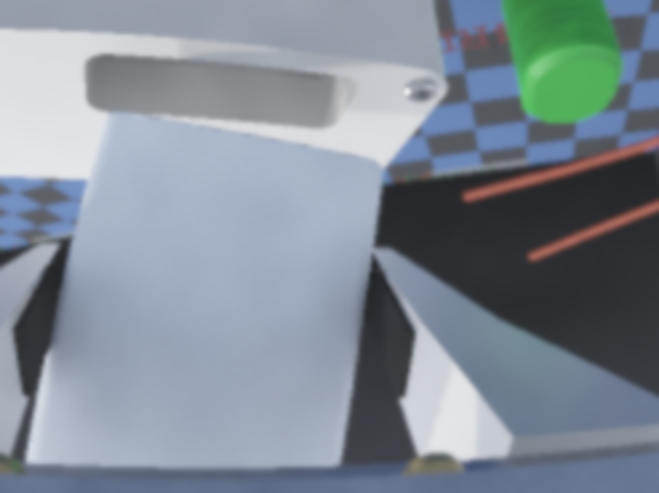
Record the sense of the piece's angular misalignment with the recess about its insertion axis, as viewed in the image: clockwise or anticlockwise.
anticlockwise

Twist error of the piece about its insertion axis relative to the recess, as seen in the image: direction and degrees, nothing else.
counterclockwise 6.9°

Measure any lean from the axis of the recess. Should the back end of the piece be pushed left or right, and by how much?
Right, 10.3°

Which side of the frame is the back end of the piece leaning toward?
Left

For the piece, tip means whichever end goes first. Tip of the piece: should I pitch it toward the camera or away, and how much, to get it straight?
Away, 4.4°

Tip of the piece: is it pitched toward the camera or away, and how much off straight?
Toward, 4.4°

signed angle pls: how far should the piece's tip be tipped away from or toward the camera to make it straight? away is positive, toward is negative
+4.4°

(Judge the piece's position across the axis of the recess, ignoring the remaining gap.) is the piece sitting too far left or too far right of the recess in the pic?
too far right
